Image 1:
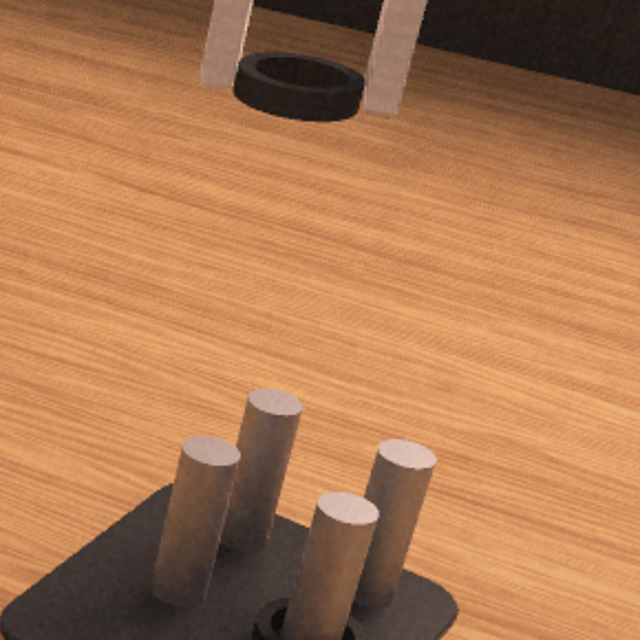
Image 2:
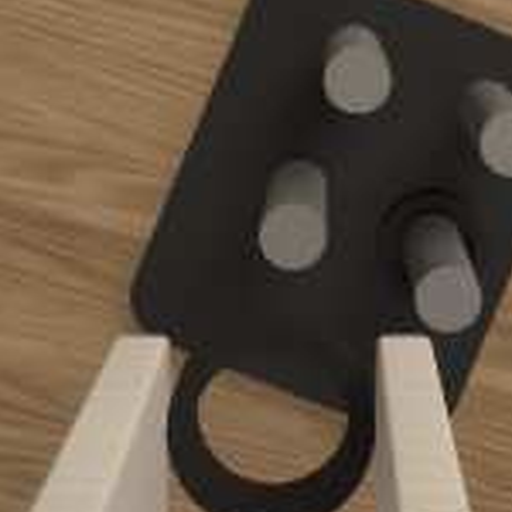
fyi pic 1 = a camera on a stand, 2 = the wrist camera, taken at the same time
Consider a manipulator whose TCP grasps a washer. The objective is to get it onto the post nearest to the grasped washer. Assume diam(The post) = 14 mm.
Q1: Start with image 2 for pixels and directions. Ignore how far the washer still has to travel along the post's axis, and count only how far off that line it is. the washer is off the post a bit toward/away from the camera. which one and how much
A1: toward, 1.8 mm
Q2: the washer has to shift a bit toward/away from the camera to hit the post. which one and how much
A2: away, 1.8 mm
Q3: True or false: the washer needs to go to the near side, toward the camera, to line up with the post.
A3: False
